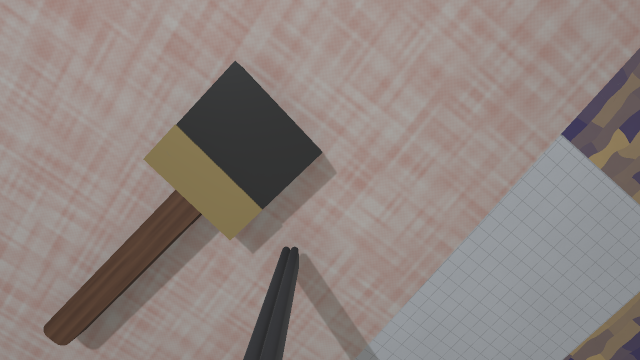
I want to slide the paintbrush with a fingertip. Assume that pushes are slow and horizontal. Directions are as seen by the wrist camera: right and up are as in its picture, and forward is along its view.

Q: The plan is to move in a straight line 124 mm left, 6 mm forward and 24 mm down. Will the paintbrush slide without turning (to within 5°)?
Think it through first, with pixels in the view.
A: The push goes from [290, 258] to [91, 294].
In the view, it goes mostly left.
The center of mass is at [192, 199].
The push's line passes below the center of mass.
Pushing left, below the center of mass, turns it clockwise.
Answer: No
